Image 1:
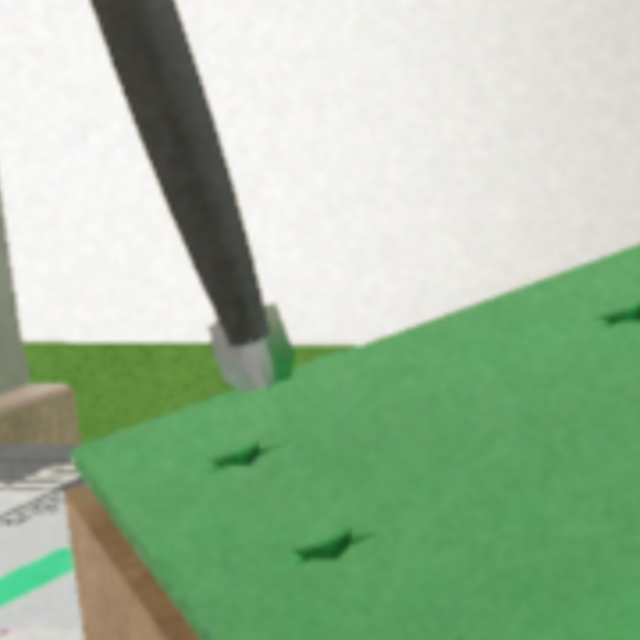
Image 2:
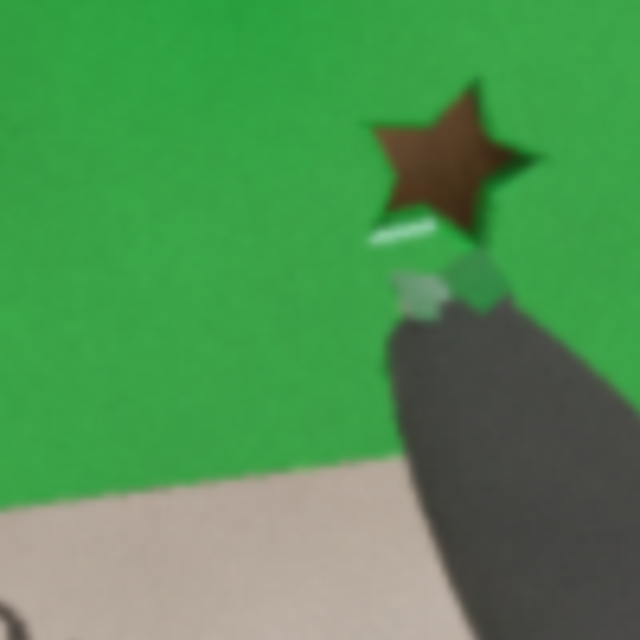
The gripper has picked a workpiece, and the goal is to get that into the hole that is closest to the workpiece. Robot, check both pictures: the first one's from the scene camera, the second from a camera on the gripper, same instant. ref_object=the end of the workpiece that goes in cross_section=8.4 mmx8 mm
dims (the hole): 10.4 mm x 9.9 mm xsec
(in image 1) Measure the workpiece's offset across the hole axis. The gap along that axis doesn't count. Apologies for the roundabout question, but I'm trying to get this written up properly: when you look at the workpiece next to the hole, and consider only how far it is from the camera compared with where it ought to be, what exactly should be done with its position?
Move it closer to the camera
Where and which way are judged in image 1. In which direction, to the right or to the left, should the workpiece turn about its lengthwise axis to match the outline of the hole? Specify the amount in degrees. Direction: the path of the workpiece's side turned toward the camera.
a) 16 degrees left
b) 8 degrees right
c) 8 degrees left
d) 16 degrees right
b
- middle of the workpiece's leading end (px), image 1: (266,384)
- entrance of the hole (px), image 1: (327,547)
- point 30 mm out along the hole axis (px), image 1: (241,300)
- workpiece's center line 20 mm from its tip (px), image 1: (208,217)
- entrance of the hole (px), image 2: (450,174)
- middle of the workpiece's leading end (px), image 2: (440,303)
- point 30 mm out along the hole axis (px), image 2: (583,372)
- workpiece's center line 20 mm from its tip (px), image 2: (532,453)
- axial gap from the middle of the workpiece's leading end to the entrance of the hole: 19 mm
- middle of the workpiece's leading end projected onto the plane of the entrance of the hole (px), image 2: (365,181)
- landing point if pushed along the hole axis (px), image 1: (320,538)
